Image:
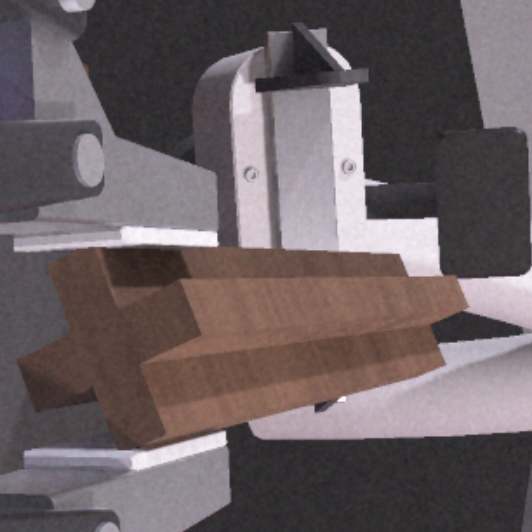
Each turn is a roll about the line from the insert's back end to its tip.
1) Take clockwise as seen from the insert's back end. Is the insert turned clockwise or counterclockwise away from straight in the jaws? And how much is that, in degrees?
Counterclockwise, 21°
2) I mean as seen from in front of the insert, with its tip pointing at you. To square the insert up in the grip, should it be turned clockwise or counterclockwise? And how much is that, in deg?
Counterclockwise, 21°
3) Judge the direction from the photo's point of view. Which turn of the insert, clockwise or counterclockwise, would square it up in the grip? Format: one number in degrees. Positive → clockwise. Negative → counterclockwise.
21
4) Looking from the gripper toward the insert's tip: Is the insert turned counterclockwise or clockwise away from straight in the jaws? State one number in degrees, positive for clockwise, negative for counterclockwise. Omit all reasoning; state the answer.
-21
